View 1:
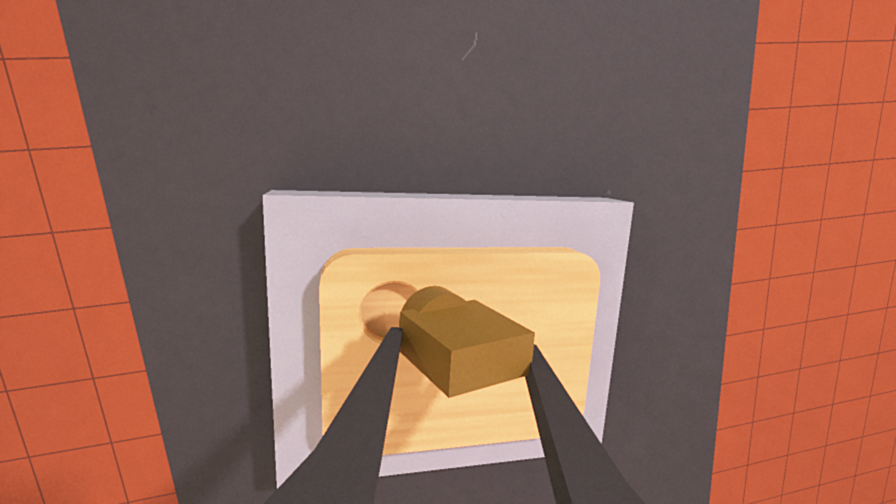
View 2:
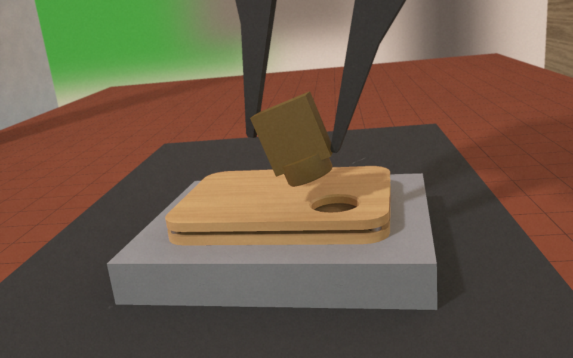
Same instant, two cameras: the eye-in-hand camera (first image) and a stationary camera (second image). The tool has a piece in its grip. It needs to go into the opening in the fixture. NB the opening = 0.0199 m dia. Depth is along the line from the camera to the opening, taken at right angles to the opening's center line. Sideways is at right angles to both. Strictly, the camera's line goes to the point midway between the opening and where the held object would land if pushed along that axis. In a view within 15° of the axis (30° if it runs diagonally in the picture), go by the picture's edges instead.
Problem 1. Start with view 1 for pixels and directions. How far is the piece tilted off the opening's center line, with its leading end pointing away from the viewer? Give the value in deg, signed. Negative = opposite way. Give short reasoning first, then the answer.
Leading end at (427, 316)
30 mm back along its center line: (489, 360)
If it were straight, that would be at (451, 362)
The difference has a component of 17.1 px away from the viewer
At about 3.82 px/mm, that's 17.1 / 3.82 = 4.5 mm
Its rear end leans asin(4.5 / 30) = 9° that way, so its leading end points toward the viewer
Answer: -9
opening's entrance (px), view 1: (393, 313)
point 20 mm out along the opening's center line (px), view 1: (401, 338)
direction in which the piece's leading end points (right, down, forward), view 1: [-0.52, -0.24, 0.82]
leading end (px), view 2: (311, 176)
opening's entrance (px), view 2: (334, 202)
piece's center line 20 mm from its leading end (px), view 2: (292, 131)
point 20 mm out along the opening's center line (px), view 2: (331, 157)
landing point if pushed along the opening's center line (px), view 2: (313, 206)
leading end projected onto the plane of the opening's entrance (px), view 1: (420, 302)
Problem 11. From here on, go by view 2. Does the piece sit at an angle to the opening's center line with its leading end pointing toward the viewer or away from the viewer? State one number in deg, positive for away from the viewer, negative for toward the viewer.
-5
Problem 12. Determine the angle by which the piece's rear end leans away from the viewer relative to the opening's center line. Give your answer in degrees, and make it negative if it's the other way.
5
